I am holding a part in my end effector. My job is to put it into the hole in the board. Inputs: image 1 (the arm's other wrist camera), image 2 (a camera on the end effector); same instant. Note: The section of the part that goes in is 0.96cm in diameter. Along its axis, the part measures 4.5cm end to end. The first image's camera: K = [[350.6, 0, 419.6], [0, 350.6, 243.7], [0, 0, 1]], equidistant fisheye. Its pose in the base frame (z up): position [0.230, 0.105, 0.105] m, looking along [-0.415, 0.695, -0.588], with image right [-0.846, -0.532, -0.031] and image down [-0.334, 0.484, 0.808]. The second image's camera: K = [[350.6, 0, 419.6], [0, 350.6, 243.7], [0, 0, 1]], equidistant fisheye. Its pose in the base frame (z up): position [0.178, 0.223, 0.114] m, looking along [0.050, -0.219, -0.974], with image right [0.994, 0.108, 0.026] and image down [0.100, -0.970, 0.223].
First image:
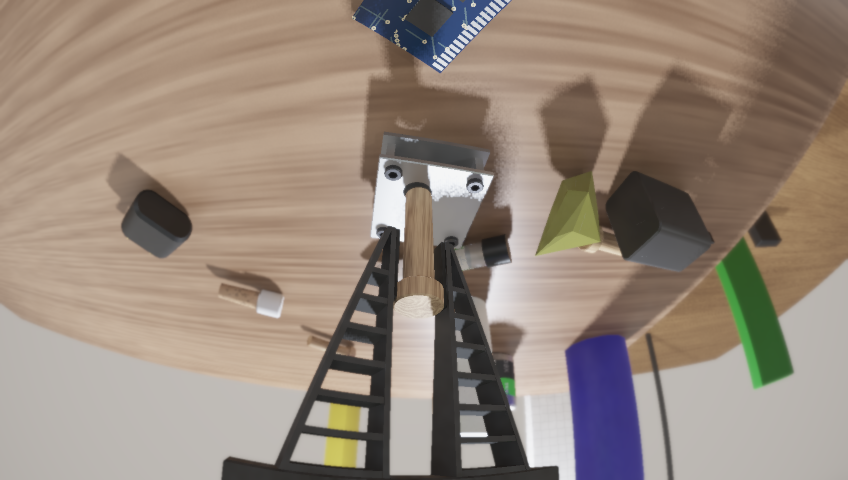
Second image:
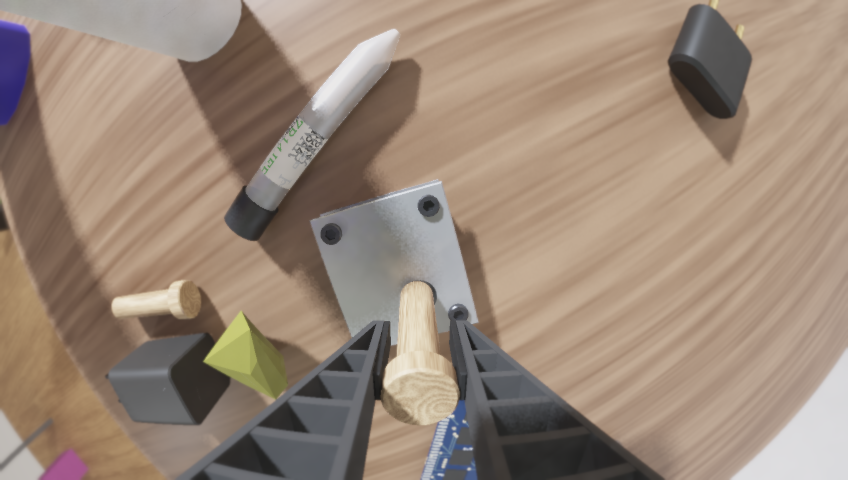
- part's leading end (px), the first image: (418, 197)
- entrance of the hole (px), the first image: (417, 192)
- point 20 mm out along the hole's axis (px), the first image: (415, 236)
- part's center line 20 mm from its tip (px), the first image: (418, 239)
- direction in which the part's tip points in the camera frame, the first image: [0.00, -0.77, 0.63]
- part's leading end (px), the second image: (416, 296)
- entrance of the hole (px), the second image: (419, 296)
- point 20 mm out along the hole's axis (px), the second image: (421, 326)
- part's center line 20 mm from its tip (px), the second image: (417, 330)
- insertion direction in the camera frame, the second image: [-0.03, -0.22, 0.97]
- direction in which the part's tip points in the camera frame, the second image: [-0.02, -0.29, 0.96]
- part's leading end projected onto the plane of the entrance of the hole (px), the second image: (416, 294)
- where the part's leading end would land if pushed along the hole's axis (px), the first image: (418, 194)
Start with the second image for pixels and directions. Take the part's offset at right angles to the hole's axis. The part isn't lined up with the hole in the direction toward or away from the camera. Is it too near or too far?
Too near
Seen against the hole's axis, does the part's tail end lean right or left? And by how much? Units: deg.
0°
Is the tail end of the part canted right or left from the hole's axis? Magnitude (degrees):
0°
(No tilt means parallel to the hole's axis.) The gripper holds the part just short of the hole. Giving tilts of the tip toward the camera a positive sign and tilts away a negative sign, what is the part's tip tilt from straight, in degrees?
+4°
